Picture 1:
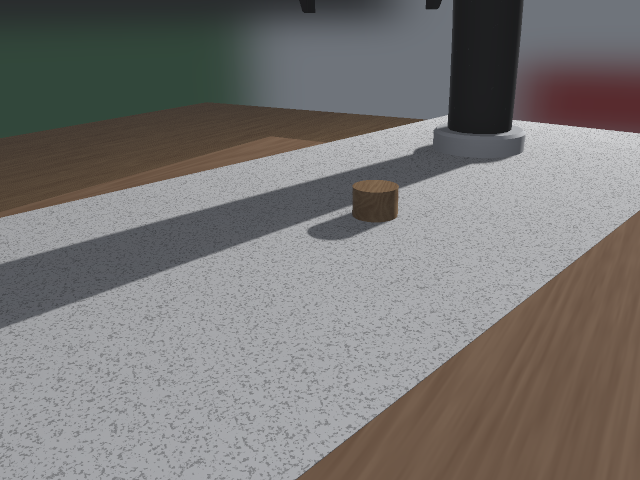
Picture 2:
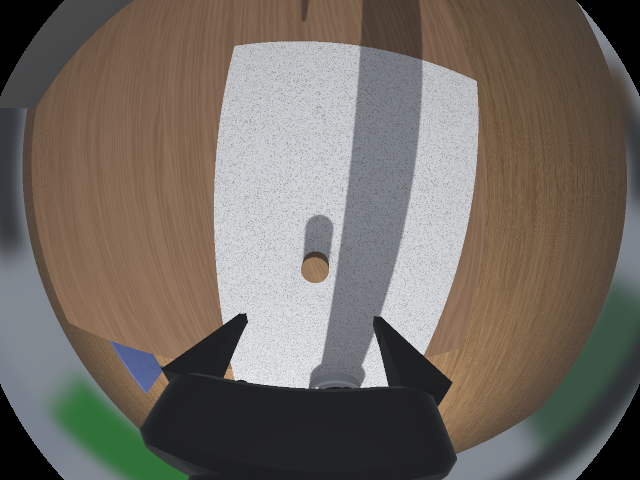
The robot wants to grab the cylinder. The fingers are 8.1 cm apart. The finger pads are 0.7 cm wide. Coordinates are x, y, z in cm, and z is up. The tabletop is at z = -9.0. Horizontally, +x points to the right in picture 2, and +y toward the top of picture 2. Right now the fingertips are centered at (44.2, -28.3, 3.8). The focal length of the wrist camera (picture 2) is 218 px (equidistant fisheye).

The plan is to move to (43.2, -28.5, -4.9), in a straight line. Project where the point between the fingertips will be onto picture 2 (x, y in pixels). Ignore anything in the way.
(305, 270)

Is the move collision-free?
Yes
